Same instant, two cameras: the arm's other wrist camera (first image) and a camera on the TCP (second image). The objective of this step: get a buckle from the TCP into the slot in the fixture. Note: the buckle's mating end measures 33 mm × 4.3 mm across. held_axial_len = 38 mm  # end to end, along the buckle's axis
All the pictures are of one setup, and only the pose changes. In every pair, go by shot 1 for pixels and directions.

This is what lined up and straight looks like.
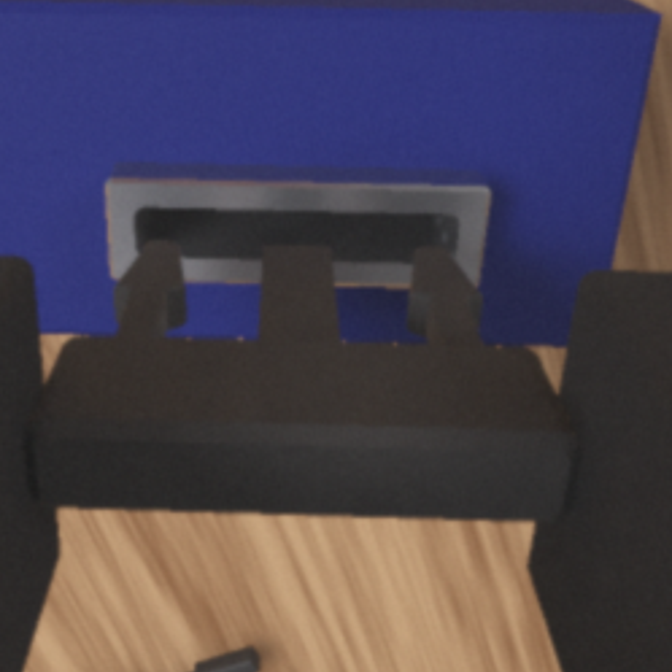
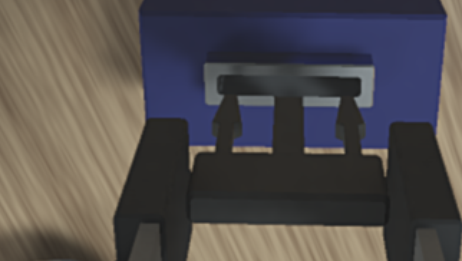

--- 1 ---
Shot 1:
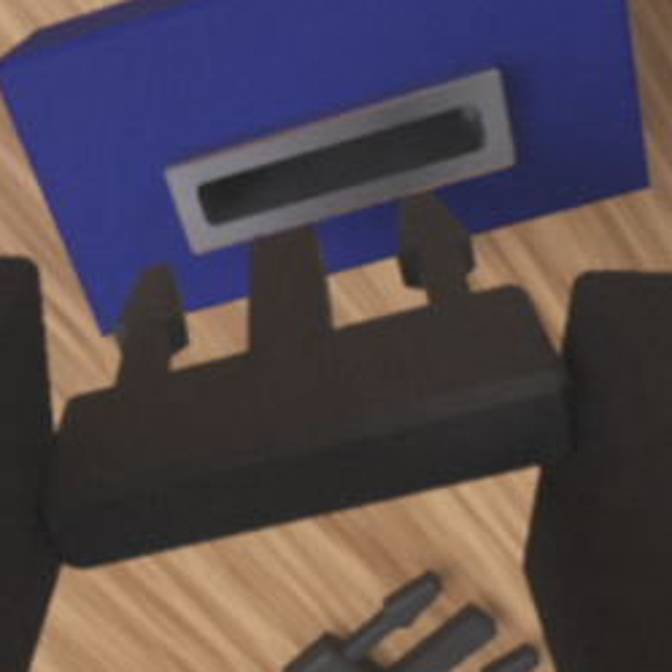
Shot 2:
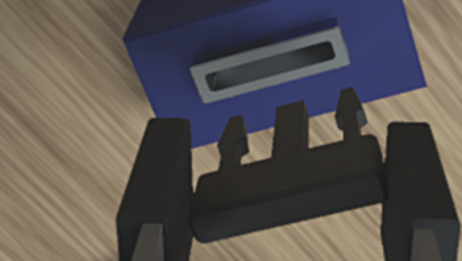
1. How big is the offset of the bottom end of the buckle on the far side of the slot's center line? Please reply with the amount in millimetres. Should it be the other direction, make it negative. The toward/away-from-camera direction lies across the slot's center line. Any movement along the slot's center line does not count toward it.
1
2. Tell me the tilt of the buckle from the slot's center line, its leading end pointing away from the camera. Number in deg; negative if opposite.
-3.4
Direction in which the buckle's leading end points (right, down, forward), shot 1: [0.00, -0.53, 0.85]

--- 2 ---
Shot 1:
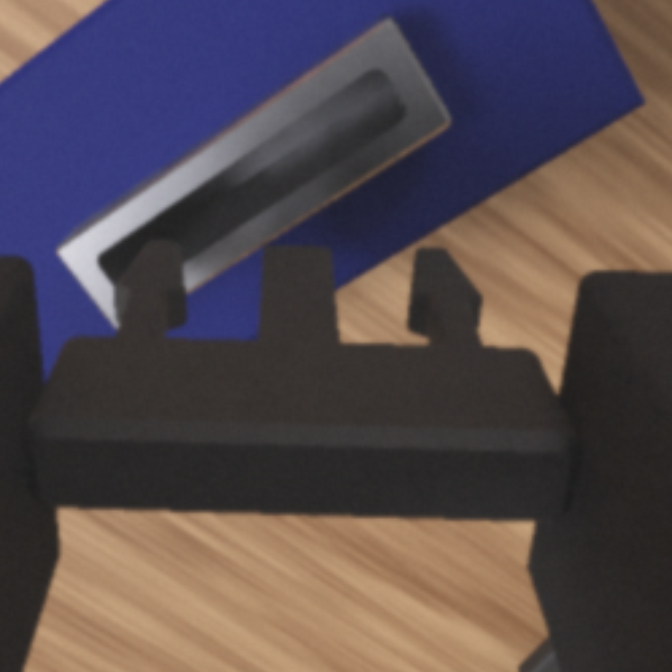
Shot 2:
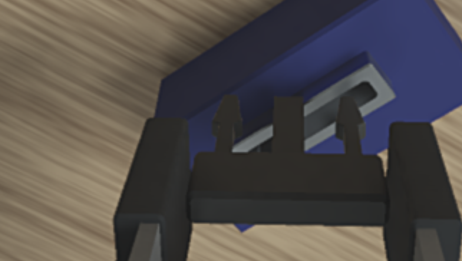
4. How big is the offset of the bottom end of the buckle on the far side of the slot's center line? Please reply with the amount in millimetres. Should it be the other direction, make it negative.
6
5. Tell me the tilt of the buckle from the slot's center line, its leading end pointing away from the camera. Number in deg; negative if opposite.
-2.5
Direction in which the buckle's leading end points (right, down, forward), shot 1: [0.03, -0.48, 0.88]
